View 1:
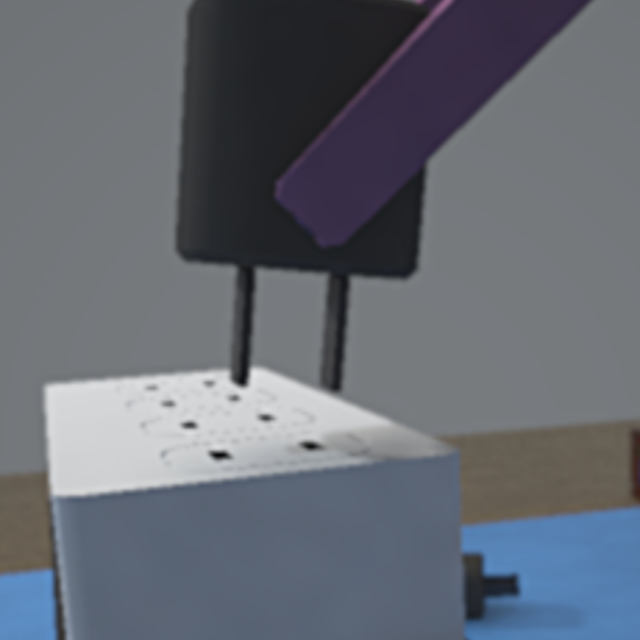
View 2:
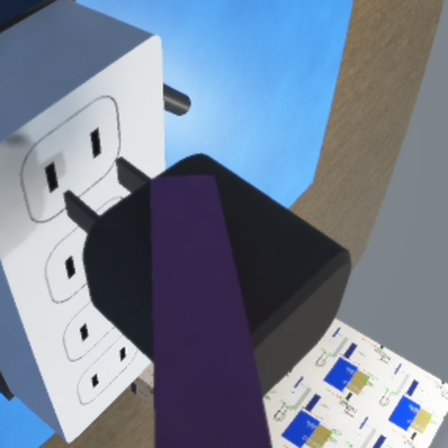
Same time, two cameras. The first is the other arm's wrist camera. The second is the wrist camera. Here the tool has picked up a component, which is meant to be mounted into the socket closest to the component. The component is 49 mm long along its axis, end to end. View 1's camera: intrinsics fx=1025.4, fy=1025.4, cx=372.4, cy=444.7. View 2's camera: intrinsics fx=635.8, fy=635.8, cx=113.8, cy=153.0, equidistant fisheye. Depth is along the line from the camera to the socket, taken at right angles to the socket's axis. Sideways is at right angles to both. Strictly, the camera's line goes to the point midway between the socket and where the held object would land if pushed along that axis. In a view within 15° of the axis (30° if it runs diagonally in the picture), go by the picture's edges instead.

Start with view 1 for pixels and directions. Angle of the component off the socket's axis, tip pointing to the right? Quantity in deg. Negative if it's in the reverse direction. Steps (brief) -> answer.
Tip at [285, 387]
30 mm back along its center line: [301, 160]
If it were straight, that would be at [270, 159]
The difference has a component of 30.9 px to the right
At about 7.66 px/mm, that's 30.9 / 7.66 = 4.0 mm
Its rear end leans asin(4.0 / 30) = 8° that way, so its tip points to the left
Answer: -8

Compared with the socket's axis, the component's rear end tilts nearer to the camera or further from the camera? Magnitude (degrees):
1° further
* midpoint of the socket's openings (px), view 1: [266, 450]
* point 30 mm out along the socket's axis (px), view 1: [250, 226]
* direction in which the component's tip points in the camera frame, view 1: [-0.08, 0.98, 0.15]
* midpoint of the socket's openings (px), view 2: [74, 160]
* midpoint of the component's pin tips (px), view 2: [93, 185]
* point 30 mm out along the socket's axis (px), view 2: [192, 232]
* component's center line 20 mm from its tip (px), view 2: [164, 243]
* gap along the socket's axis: 8.4 mm
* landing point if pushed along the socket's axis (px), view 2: [63, 166]
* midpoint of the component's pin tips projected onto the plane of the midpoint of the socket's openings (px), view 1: [289, 448]

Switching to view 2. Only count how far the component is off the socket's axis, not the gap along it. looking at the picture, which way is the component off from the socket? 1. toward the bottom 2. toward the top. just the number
1

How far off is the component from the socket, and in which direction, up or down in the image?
2.2 mm down

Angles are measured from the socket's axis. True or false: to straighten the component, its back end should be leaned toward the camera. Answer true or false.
false

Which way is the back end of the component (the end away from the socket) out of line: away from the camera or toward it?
Toward it
